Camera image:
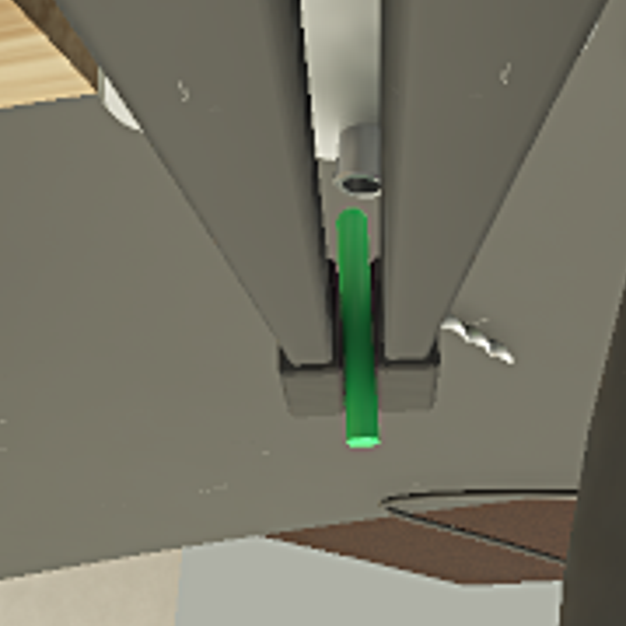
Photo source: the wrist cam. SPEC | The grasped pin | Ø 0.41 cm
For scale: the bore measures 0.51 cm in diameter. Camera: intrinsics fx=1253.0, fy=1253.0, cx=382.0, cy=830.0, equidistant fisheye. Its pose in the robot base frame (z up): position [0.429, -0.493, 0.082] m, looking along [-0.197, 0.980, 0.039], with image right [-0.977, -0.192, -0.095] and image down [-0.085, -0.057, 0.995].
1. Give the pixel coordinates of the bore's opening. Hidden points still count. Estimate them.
(361, 186)
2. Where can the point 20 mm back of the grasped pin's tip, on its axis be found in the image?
(358, 344)
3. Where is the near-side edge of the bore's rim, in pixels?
(362, 177)
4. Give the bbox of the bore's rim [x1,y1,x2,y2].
[342, 177, 380, 194]
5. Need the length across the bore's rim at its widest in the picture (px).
38
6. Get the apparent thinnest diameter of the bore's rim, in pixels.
17
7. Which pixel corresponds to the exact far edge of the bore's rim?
(360, 194)
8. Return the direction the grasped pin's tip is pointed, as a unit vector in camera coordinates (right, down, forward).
[-0.05, -1.00, -0.04]
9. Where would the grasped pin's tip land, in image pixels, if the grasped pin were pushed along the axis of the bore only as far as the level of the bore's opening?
(352, 195)
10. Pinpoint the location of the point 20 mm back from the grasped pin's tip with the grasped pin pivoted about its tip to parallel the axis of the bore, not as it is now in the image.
(335, 344)
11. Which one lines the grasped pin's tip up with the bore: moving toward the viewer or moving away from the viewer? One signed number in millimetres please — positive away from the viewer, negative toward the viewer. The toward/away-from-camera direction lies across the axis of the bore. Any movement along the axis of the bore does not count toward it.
-3.2
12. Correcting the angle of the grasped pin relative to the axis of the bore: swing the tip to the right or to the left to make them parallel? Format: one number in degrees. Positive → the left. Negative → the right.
-8
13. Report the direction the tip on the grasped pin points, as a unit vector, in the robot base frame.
[0.14, 0.02, -0.99]
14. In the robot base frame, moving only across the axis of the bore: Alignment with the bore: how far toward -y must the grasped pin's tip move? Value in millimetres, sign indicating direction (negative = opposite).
3.3
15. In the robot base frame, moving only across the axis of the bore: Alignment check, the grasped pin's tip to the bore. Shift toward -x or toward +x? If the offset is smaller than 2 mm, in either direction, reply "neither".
neither
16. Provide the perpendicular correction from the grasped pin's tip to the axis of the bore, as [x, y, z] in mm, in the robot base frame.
[-0.6, -3.3, 0.0]
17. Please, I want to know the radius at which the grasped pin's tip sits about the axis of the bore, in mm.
3.4
